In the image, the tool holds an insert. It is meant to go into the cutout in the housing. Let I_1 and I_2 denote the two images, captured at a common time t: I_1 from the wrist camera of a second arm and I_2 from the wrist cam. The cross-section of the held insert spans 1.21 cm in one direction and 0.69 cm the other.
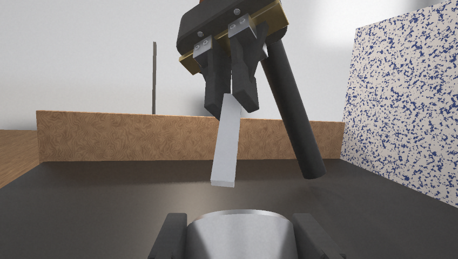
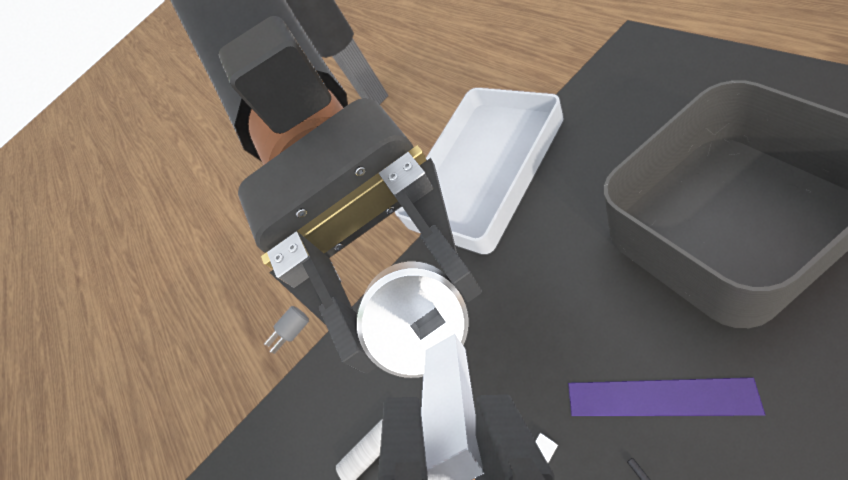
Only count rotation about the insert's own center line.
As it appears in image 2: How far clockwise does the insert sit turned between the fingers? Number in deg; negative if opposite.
-32
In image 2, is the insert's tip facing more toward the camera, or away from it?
away
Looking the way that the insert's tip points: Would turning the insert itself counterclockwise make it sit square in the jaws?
no
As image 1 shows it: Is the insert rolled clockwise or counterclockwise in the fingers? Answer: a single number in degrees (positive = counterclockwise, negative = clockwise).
-32
